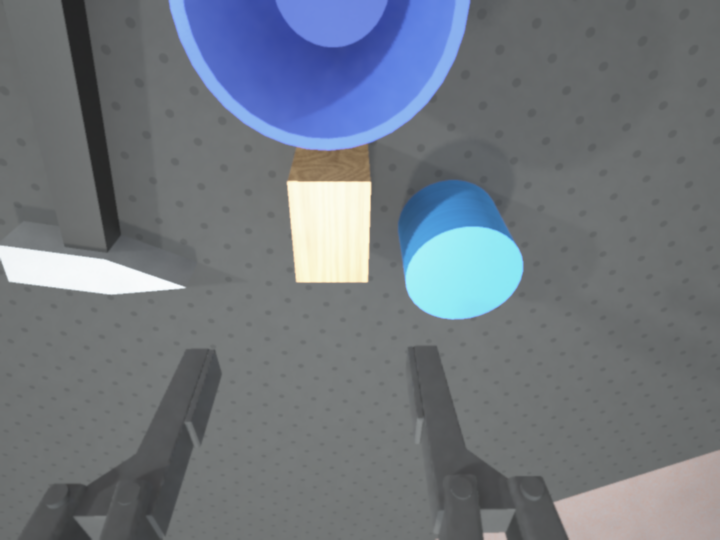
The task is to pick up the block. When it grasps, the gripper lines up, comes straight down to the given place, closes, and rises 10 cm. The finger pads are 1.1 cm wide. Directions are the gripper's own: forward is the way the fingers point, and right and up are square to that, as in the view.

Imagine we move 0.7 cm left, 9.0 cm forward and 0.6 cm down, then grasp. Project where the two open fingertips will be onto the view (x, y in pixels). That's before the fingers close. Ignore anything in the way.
(253, 222) and (372, 221)

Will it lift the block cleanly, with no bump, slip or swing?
Yes
